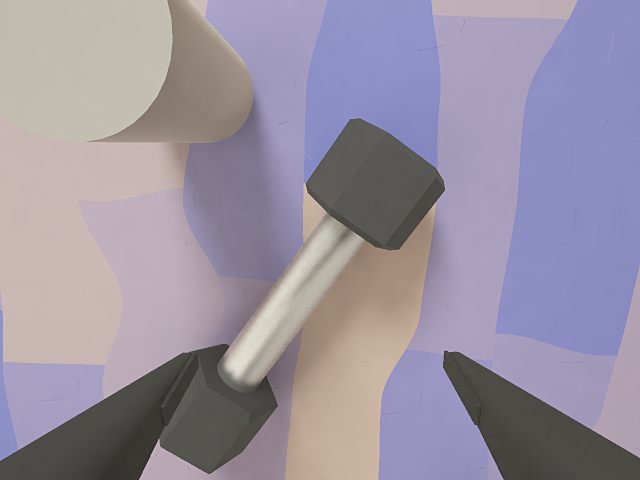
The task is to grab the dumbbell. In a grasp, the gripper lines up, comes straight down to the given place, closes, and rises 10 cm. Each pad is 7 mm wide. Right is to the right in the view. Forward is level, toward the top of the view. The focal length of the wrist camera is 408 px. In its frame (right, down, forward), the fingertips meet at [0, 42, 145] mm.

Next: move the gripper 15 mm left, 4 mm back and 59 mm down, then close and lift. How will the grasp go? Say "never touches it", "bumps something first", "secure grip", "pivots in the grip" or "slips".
slips

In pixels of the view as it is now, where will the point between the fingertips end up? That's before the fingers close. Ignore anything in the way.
[290, 305]

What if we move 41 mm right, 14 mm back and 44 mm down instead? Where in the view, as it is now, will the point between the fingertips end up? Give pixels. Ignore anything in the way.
[407, 338]
